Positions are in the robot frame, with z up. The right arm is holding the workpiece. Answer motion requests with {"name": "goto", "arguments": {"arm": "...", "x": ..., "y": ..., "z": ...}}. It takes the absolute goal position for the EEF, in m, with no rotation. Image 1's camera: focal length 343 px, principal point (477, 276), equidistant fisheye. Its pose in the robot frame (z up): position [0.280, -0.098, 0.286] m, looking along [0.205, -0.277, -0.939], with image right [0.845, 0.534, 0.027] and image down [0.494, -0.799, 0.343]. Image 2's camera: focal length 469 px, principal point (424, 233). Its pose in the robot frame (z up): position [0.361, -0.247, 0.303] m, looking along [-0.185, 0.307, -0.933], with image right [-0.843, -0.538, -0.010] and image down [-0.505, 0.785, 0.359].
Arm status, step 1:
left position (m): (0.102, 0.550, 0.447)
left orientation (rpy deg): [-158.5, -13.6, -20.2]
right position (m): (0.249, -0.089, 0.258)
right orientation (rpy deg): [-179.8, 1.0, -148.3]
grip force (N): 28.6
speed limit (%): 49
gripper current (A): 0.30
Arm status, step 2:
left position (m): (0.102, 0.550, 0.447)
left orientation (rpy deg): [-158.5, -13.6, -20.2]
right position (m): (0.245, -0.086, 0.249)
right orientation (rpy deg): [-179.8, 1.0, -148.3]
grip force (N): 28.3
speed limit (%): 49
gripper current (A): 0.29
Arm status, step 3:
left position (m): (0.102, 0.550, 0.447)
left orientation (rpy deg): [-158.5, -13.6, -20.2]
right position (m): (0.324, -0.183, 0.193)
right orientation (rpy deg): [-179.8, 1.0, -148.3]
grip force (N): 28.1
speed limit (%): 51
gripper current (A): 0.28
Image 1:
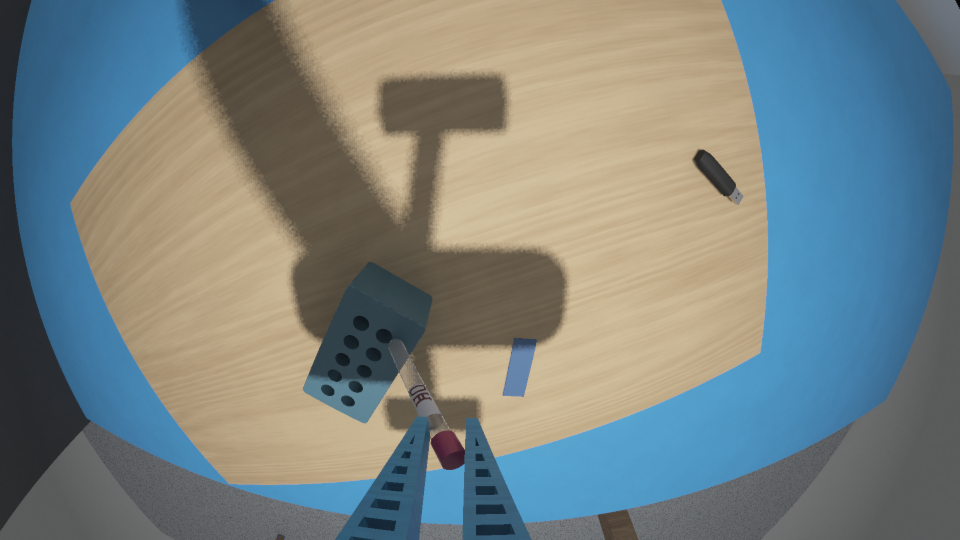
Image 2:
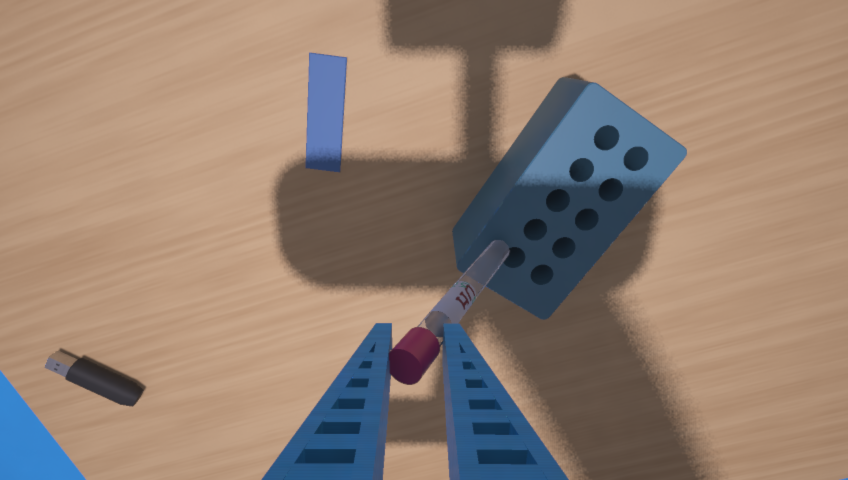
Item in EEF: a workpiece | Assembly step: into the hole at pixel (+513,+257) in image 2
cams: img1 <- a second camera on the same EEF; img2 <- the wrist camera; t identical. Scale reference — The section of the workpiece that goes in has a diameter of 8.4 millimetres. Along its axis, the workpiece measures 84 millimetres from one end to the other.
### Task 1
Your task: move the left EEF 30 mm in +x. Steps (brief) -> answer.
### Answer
Now at (0.102, 0.550, 0.447)
Move by (0.030, 0.000, 0.000)
x: 0.102 + 0.030 = 0.132
y: 0.550 + 0.000 = 0.550
z: 0.447 + 0.000 = 0.447
=> {"name": "goto", "arguments": {"arm": "left", "x": 0.132, "y": 0.550, "z": 0.447}}
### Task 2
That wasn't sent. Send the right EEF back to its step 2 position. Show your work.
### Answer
Now at (0.324, -0.183, 0.193)
Move by (-0.079, 0.097, 0.056)
x: 0.324 - 0.079 = 0.245
y: -0.183 + 0.097 = -0.086
z: 0.193 + 0.056 = 0.249
=> {"name": "goto", "arguments": {"arm": "right", "x": 0.245, "y": -0.086, "z": 0.249}}
